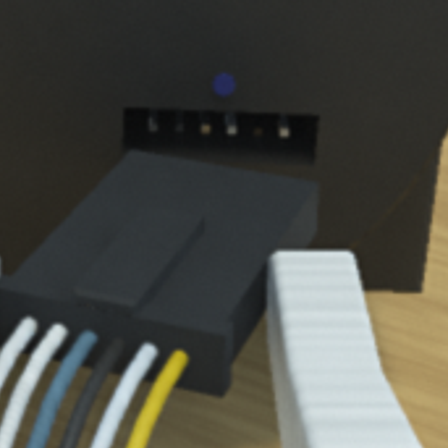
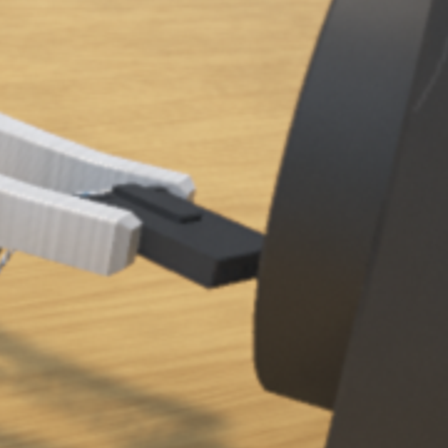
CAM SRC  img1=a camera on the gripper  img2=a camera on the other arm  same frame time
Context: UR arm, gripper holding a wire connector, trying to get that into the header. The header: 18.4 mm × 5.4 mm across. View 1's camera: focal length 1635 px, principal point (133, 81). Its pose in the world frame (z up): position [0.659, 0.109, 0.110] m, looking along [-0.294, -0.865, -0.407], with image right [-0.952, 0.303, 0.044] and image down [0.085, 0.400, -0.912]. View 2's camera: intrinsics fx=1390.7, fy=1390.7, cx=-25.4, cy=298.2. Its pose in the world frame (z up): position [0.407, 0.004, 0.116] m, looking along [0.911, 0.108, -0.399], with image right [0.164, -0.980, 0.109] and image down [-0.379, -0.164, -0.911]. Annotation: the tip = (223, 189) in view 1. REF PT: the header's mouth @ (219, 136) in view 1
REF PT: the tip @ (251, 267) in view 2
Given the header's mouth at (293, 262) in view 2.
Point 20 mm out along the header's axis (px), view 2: (167, 228)

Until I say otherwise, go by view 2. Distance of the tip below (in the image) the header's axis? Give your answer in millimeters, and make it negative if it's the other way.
2

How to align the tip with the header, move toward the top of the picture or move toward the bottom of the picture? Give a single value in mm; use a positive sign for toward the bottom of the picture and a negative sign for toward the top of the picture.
-2
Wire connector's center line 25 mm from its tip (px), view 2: (131, 212)
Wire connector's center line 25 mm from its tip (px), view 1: (120, 320)
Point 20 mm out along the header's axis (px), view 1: (231, 242)

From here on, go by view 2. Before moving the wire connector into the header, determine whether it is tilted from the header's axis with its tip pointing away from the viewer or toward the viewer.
Toward

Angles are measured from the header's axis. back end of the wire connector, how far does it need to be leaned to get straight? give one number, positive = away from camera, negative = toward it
-20°

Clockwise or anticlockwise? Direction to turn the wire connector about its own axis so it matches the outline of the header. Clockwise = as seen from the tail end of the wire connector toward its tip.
Clockwise

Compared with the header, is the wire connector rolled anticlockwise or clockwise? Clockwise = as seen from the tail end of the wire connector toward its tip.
Anticlockwise
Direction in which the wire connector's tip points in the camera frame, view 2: [0.65, 0.37, -0.66]
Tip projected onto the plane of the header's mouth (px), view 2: (289, 277)
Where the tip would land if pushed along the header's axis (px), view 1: (220, 159)
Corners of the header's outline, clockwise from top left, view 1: (123, 107), (319, 114), (314, 165), (121, 158)

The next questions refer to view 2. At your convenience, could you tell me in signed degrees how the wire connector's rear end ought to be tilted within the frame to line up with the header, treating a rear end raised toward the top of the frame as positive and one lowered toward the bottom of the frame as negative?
-8°
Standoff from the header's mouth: 6 mm

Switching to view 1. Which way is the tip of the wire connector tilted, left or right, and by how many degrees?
Right, 22 degrees

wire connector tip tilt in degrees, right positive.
22

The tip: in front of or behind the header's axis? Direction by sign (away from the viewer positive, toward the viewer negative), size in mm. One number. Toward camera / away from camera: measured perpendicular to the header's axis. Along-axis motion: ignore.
2

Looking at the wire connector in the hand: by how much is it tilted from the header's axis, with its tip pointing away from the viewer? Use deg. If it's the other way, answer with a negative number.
4

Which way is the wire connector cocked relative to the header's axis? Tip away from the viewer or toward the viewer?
Away
